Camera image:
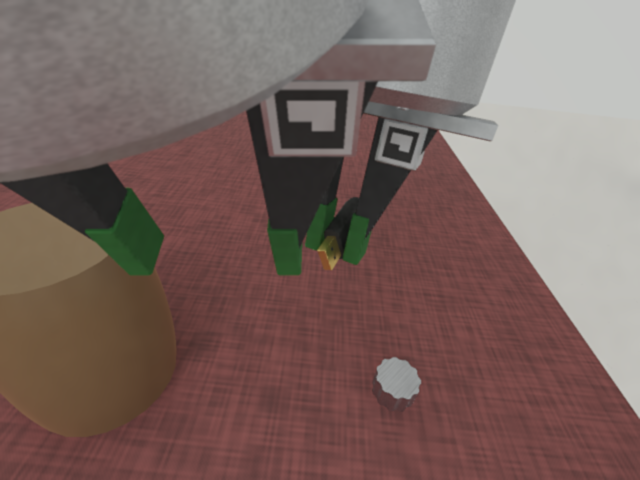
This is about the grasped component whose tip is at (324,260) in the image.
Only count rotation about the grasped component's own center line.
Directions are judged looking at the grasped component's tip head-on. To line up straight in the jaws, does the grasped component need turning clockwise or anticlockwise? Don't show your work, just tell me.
Clockwise
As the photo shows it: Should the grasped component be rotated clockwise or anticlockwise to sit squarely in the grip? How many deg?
21.0° clockwise
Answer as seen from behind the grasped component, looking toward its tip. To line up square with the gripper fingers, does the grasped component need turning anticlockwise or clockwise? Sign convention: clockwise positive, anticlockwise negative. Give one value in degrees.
-21.0
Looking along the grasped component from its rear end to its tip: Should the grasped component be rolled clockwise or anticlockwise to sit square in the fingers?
Anticlockwise
